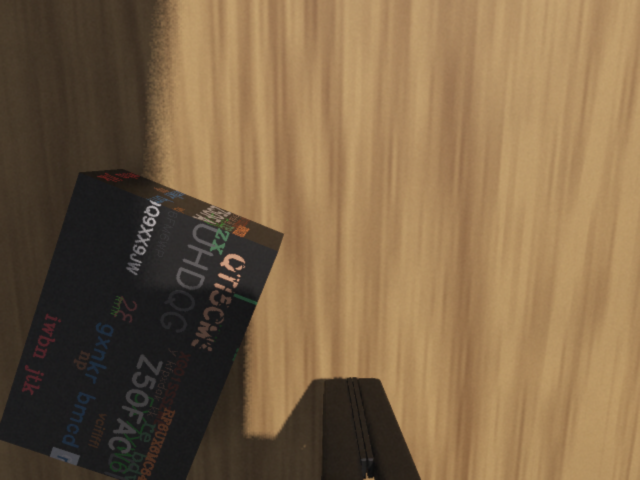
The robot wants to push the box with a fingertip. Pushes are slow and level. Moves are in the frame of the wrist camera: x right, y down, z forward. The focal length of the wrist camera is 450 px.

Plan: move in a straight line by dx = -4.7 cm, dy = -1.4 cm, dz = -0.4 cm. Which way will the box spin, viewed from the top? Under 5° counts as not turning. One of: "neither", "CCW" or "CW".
neither

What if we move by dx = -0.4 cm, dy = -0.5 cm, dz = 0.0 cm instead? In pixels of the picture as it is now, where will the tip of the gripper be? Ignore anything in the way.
[336, 367]

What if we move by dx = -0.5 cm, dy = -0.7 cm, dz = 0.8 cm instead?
[334, 351]

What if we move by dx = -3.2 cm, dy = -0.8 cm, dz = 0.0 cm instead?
[234, 354]

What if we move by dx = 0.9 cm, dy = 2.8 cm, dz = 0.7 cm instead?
[379, 473]

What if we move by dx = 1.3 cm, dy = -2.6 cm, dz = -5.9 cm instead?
[473, 332]
